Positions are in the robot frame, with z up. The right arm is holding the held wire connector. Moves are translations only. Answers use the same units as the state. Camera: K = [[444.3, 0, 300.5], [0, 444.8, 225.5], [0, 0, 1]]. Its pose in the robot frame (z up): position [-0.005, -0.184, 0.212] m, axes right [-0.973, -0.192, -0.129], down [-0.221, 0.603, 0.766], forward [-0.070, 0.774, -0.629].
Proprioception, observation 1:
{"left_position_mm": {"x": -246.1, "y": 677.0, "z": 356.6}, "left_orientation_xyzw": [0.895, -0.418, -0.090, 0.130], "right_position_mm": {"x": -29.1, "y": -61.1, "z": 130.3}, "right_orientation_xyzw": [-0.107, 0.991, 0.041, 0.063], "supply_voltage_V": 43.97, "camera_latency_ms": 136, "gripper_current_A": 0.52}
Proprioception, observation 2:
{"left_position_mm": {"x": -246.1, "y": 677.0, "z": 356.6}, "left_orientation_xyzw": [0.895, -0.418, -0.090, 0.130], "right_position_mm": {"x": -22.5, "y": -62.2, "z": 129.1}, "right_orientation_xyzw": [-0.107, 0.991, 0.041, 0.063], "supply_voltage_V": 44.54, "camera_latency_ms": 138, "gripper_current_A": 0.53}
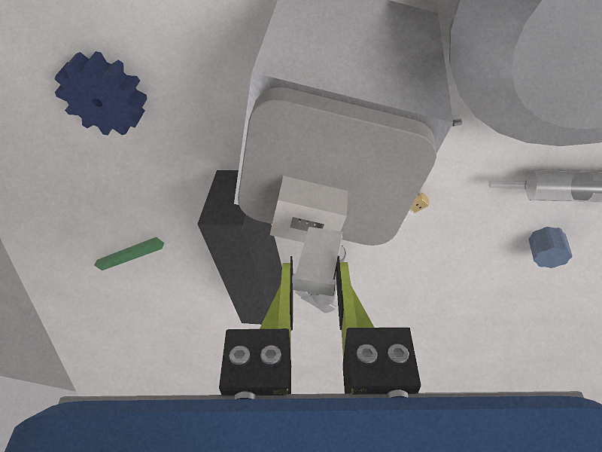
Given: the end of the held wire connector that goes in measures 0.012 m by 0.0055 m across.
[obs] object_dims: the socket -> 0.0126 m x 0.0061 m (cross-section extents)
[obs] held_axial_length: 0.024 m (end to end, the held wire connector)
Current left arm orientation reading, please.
[0.895, -0.418, -0.090, 0.130]
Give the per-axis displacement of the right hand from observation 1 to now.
{"x": 6.6, "y": -1.1, "z": -1.2}
